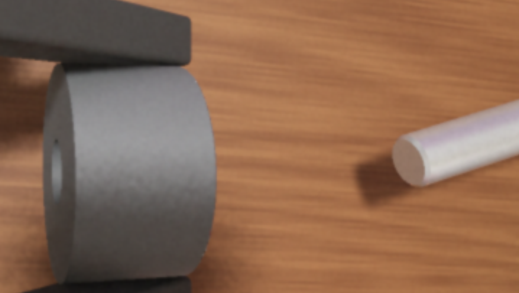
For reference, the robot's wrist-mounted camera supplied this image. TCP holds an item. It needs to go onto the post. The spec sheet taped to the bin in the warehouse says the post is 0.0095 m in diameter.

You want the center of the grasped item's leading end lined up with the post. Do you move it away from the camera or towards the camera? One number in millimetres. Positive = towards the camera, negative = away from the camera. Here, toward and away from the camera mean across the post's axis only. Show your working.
Leading end at (176, 169), post at (408, 162)
Gap along the axis ≈ 41.1 mm
Pushed straight on, it lands at (395, 105)
Its miss has a component of 7.9 px towards the camera
Scale that way ≈ 3.51 px/mm
Offset = 7.9 / 3.51 = 2.3 mm
Answer: -2.3
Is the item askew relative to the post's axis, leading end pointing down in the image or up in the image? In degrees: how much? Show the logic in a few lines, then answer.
Leading end at (176, 169)
10 mm back along its center line: (115, 171)
If it were straight, that would be at (117, 187)
The difference has a component of 15.6 px up in the image
At about 6.39 px/mm, that's 15.6 / 6.39 = 2.4 mm
Its tail end leans asin(2.4 / 10) = 14° that way, so its leading end points down in the image
Answer: 14° down
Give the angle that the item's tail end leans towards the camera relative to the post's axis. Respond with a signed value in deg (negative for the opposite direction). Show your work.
If it were straight, the item would be seen about 75° from end-on
It's seen about 70° from end-on
Its tail end leans 75 - 70 = 5° towards the camera, so its leading end points away from the camera
Answer: 5
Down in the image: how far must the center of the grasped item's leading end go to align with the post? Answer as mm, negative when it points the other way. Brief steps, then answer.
Leading end at (176, 169), post at (408, 162)
Gap along the axis ≈ 41.1 mm
Pushed straight on, it lands at (395, 105)
Its miss has a component of 58.1 px up in the image
Scale that way ≈ 5.78 px/mm
Offset = 58.1 / 5.78 = 10.1 mm
Answer: 10.1
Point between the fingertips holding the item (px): (155, 169)
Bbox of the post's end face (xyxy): [392, 139, 424, 184]
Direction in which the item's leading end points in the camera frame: [0.96, 0.00, 0.27]
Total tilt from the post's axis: 15°
